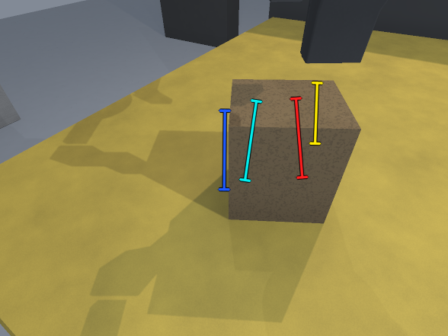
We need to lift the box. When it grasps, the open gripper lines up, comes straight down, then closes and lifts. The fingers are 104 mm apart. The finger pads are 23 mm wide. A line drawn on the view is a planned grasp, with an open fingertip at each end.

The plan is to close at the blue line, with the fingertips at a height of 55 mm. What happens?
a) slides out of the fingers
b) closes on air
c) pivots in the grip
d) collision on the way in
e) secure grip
e
